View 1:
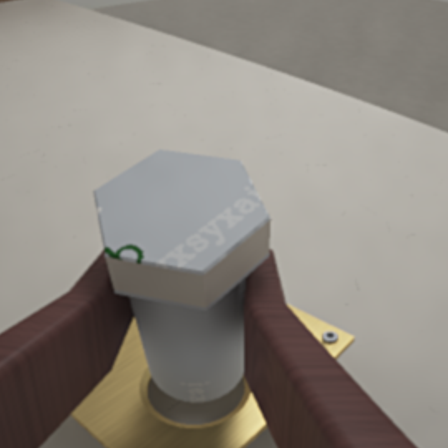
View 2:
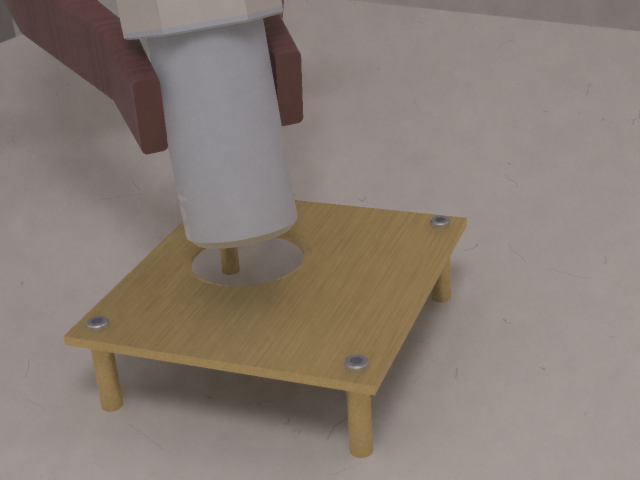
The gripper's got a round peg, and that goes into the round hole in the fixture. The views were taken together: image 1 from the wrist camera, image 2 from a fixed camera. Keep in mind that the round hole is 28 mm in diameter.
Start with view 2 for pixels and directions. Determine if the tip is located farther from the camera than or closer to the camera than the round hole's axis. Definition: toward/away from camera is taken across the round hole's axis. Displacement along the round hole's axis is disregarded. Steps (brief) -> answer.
View 2: tip at (243, 234), round hole at (247, 253)
View 1: tip at (197, 362), round hole at (195, 384)
Let g be the gap along the axis, d the offset away from view 2's camera, and s the offset to the right in view 2
s ≈ -0.4 mm
In view 2 it looks 4.7 mm out along the axis: 0.89 g + 0.46 d = 4.7
In view 1 it looks 6.1 mm out along the axis: 0.67 g - 0.68 d + 0.29 s = 6.1
Solving: g = 6.6 mm, d = -2.6 mm
=> closer

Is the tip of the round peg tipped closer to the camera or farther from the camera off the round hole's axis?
closer

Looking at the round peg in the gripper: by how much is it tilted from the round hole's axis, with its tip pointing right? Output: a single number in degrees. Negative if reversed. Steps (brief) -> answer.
Tip at (243, 234)
50 mm back along its center line: (204, 26)
If it were straight, that would be at (222, 32)
The difference has a component of 17.4 px left
At about 4.46 px/mm, that's 17.4 / 4.46 = 3.9 mm
Its tail end leans asin(3.9 / 50) = 4° that way, so its tip points right
=> 4
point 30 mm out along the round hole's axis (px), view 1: (186, 304)
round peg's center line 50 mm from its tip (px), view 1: (182, 243)
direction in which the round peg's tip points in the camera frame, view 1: [-0.03, 0.78, 0.63]
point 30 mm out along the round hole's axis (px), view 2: (235, 140)
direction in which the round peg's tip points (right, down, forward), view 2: [0.16, 0.96, 0.24]
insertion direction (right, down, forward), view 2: [0.06, 0.89, 0.46]
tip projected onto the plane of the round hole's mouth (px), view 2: (246, 258)
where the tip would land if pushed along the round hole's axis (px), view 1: (199, 378)
